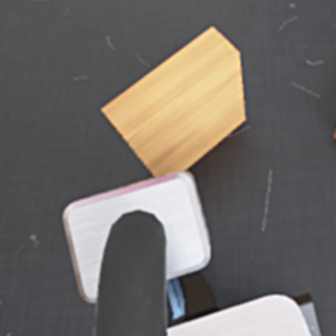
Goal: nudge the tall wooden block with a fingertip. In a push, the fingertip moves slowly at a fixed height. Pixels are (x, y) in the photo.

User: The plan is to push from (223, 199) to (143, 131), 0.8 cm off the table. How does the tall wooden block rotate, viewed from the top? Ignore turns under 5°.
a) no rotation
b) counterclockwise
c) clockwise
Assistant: c
